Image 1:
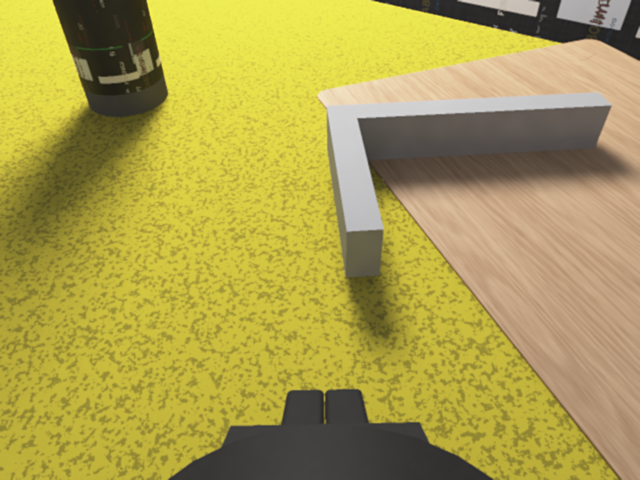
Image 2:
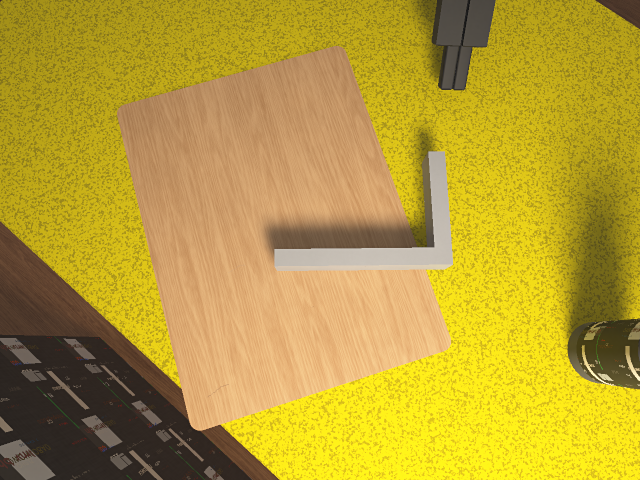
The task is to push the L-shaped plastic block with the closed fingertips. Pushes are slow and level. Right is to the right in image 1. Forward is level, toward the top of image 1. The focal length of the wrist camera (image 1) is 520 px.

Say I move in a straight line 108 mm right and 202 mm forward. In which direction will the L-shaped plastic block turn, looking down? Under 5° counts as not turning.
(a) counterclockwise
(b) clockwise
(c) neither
a

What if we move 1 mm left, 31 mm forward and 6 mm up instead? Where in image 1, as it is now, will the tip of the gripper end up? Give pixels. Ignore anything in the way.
(320, 322)

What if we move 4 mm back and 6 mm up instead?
(324, 412)

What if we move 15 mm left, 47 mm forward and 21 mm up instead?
(282, 261)

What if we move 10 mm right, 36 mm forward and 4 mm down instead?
(349, 328)

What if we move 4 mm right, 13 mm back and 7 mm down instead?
(337, 460)

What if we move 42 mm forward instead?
(324, 308)

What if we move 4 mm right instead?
(335, 410)

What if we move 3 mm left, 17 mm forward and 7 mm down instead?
(316, 376)
